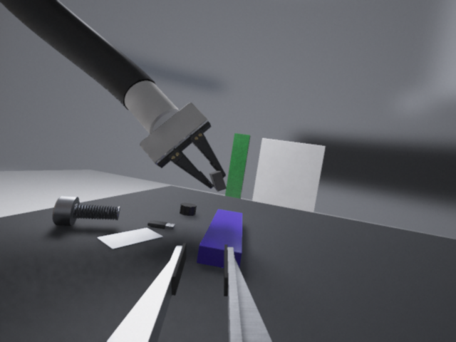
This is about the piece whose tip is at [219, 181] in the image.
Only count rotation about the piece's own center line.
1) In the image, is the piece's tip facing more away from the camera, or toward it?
Toward
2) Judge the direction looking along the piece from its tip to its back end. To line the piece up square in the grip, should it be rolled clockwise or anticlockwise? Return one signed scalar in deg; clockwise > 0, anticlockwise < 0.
-22
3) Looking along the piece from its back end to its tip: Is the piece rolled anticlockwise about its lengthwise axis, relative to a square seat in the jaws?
Yes
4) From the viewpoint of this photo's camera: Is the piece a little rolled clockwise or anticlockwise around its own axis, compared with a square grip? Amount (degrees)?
Clockwise, 22 degrees
